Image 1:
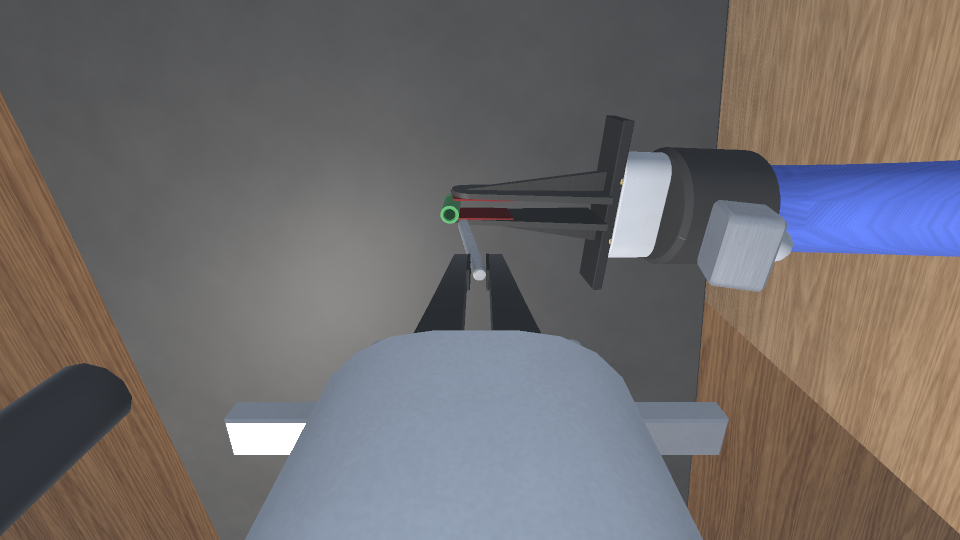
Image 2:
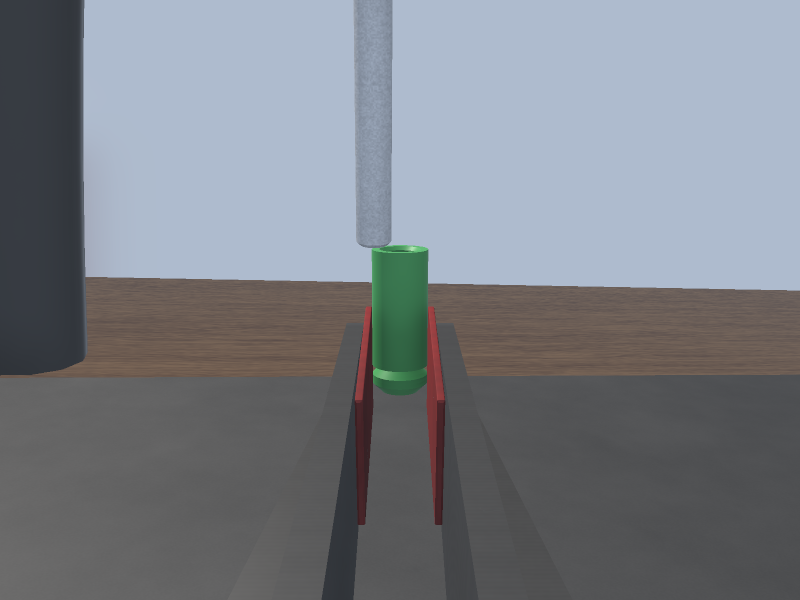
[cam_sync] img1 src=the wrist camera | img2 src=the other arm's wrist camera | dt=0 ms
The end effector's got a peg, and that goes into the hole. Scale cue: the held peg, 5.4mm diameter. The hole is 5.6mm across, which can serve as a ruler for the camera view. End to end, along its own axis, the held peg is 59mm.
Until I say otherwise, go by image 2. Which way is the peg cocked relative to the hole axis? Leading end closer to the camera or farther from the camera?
farther
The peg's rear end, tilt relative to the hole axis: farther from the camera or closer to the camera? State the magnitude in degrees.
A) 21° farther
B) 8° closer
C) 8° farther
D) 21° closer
B
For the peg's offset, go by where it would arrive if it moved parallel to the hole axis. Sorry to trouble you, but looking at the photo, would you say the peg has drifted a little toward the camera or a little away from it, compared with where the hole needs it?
toward
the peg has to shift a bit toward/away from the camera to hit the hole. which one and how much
away, 6.9 mm
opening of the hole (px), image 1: (449, 214)
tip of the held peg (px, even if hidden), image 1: (463, 224)
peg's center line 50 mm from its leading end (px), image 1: (477, 265)
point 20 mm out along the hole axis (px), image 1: (446, 228)
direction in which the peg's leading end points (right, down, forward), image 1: [-0.15, -0.42, 0.90]
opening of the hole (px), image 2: (399, 248)
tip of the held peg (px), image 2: (373, 244)
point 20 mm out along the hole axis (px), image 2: (399, 122)
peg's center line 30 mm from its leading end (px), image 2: (373, 37)
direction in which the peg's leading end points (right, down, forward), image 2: [-0.01, 0.94, 0.35]
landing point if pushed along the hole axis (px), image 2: (373, 255)
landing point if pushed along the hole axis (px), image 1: (463, 223)
